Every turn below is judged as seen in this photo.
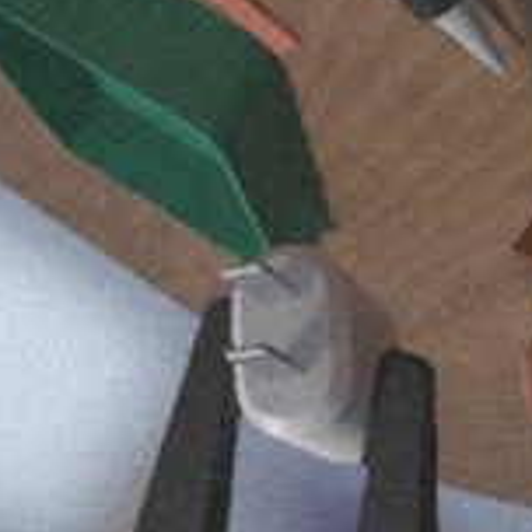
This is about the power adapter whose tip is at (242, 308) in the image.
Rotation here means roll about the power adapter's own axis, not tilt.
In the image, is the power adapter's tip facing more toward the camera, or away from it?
Toward
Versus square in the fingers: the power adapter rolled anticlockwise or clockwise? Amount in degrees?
26° anticlockwise
